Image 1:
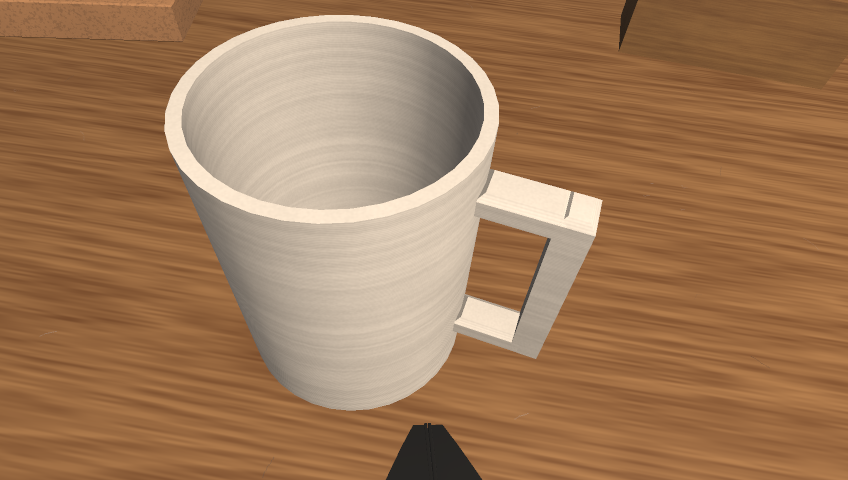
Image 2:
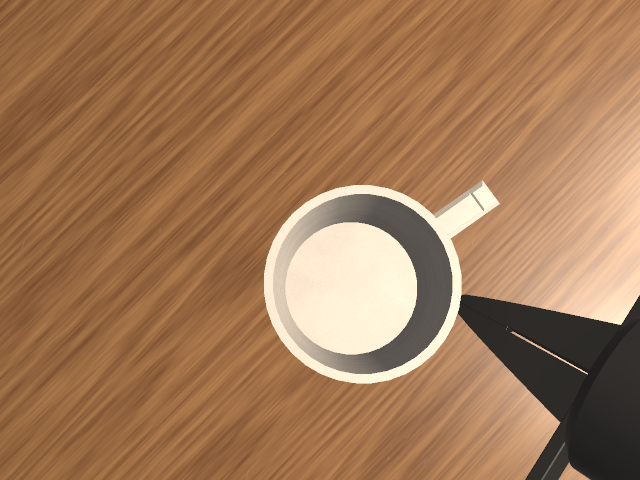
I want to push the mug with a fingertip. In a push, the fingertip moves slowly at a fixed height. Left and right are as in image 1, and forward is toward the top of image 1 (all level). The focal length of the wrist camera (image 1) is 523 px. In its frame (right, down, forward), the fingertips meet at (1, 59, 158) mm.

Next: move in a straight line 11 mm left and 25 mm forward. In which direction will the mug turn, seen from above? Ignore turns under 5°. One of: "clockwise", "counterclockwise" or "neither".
neither

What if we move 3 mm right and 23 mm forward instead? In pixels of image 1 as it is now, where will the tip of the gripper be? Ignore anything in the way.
(436, 363)

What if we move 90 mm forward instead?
(426, 211)
